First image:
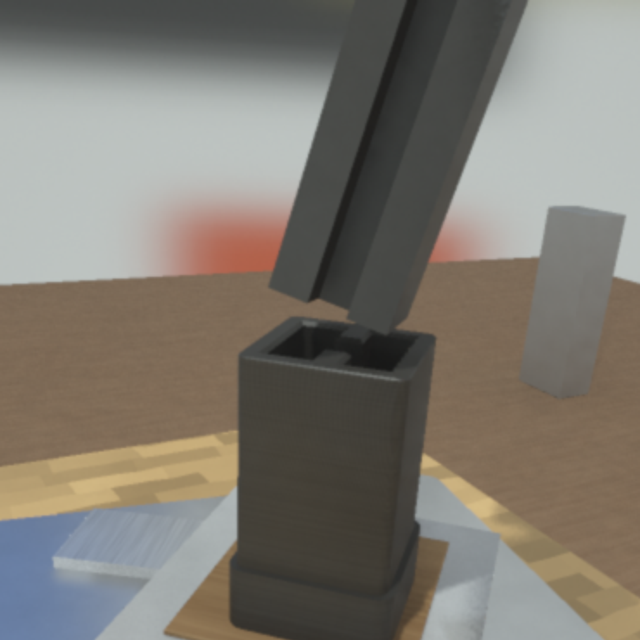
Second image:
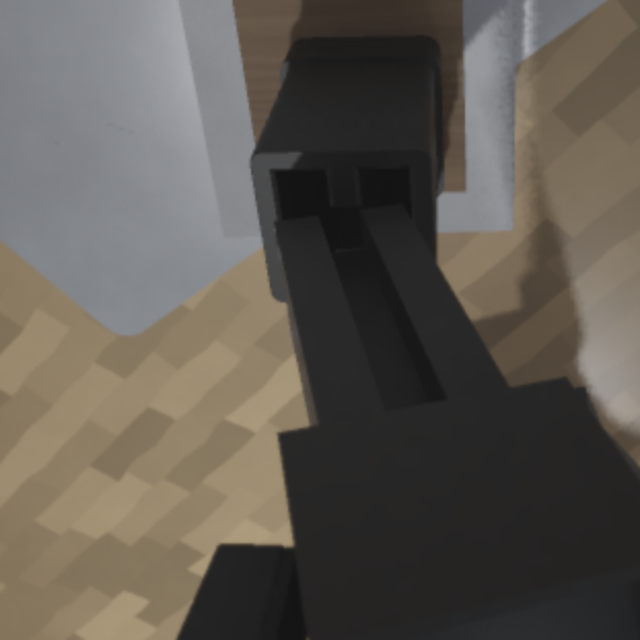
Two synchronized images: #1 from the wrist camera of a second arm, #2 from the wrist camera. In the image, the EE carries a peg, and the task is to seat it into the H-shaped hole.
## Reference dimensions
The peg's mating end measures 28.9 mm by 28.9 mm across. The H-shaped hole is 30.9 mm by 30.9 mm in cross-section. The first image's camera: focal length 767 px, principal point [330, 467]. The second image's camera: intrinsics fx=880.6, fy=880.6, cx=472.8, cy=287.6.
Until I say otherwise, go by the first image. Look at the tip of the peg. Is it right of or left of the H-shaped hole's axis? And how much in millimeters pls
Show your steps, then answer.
Tip at [341, 303], H-shaped hole at [343, 343]
Gap along the axis ≈ 11.1 mm
Pushed straight in, it lands at [339, 348]
Its miss has a component of 4.0 px left
Scale that way ≈ 4.03 px/mm
Offset = 4.0 / 4.03 = 1.0 mm
Answer: Left, 1.0 mm
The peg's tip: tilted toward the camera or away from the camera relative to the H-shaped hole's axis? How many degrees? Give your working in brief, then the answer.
If it were straight, the peg would be seen about 76° from end-on
It's seen about 79° from end-on
Its tail end leans 79 - 76 = 3° away from the camera, so its tip points toward the camera
Answer: Toward, 3°
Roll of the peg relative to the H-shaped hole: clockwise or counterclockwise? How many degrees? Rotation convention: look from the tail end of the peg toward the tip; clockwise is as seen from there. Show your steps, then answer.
Across its tip, its midline runs from [287, 282] to [397, 326]
Matched to the H-shaped hole, that would run from [287, 281] to [397, 326]
So it's rolled about 1° counterclockwise
Answer: Counterclockwise, 1°
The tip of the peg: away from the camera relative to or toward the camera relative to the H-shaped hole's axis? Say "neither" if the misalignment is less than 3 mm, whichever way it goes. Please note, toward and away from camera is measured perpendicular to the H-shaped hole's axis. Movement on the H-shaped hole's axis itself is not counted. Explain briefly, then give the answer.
The first image: tip at [341, 303], H-shaped hole at [343, 343]
The second image: tip at [345, 270], H-shaped hole at [347, 230]
Let g be the gap along the axis, d the offset away from the first image's camera, and s the offset to the right in the first image
s ≈ -1.0 mm
In the first image it looks 9.4 mm out along the axis: 0.96 g + 0.28 d = 9.4
In the second image it looks 9.2 mm out along the axis: 0.5 g - 0.76 d - 0.41 s = 9.2
Solving: g = 11.0 mm, d = -4.3 mm
Answer: Toward
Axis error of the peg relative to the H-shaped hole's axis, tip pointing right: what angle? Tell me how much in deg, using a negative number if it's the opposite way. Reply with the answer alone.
-15
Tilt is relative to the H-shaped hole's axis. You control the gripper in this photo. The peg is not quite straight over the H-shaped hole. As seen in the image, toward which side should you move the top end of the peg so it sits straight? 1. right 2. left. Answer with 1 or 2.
2
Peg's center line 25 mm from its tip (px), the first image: [377, 199]
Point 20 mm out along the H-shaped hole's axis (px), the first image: [348, 262]
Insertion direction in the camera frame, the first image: [-0.06, 0.90, 0.43]
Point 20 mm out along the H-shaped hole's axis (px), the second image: [339, 274]
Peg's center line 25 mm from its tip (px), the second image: [363, 320]
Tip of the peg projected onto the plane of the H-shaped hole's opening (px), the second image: [349, 245]
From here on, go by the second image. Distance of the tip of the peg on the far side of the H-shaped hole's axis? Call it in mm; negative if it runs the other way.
4.2
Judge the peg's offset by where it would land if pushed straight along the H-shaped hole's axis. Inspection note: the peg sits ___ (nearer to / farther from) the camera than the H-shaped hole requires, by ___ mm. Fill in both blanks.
Farther from, 4.2 mm
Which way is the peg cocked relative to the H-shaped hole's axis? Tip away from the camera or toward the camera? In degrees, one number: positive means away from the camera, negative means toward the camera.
9
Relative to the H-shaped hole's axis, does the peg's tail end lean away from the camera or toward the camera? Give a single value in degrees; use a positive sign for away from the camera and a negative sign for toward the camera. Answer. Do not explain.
-9
